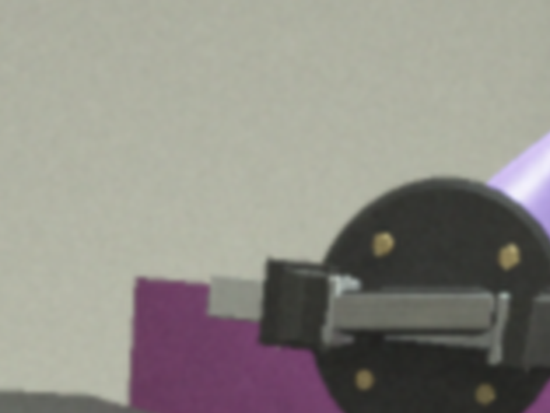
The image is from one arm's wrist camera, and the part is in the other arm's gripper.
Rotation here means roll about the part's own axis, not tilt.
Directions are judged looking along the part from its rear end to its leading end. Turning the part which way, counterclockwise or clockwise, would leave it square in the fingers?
counterclockwise
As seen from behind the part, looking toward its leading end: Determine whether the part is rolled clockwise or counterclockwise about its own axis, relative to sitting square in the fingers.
clockwise
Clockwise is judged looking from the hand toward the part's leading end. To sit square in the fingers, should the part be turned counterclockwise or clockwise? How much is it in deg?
6° counterclockwise
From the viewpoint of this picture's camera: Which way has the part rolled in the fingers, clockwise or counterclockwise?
counterclockwise
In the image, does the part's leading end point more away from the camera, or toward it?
toward
